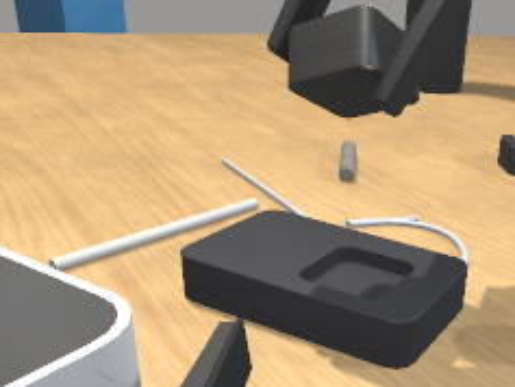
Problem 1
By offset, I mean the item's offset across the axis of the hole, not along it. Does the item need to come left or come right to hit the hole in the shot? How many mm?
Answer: Right, 3.5 mm
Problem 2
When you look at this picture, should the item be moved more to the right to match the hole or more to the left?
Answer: right
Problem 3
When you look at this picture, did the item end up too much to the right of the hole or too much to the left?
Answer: left
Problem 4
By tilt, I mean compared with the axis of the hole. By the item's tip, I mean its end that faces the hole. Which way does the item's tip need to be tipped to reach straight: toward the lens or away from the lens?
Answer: Away from the lens, by 34°.
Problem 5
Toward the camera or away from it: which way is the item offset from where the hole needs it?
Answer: Toward
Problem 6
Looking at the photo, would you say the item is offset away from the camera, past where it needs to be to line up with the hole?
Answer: No
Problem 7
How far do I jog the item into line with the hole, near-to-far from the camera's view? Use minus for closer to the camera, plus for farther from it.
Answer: +7.4 mm
